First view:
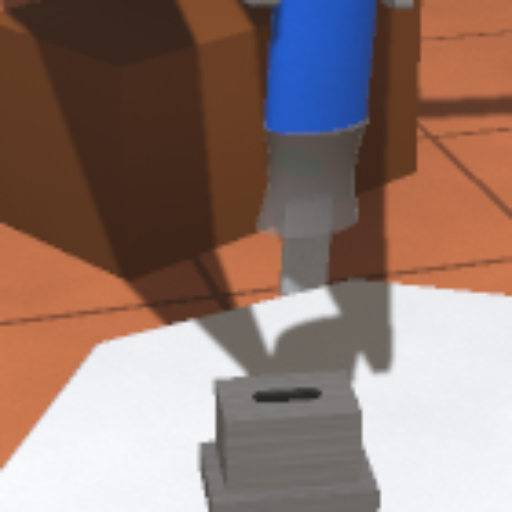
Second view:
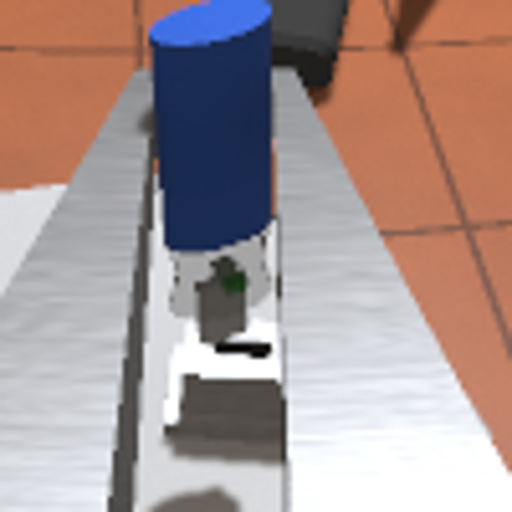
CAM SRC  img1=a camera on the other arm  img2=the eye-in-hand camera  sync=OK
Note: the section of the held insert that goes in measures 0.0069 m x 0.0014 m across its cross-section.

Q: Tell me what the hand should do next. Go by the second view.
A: Tilt the held insert's top 4.0 degrees to the right, pivoting on its tip. Roll it 27.4 degrees clockwise, as seen from its top. Shift the held insert 2.9 mm to the right and 6.8 mm further from the camera. Then push it straight in.
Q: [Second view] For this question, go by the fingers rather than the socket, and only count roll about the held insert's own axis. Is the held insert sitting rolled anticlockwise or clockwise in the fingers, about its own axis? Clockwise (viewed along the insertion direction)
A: Anticlockwise
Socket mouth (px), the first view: (287, 395)
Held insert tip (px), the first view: (302, 289)
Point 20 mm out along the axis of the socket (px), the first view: (287, 245)
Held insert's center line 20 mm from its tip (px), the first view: (314, 135)
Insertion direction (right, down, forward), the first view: [-0.02, 0.88, 0.48]
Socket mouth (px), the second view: (243, 348)
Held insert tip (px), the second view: (223, 336)
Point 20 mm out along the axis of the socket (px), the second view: (251, 258)
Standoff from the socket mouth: 11.0 mm
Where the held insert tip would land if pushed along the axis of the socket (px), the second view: (219, 382)
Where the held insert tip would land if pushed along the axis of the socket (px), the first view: (302, 368)
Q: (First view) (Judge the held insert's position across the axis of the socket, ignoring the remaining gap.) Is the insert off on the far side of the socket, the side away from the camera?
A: Yes
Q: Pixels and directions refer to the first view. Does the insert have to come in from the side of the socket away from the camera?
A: Yes
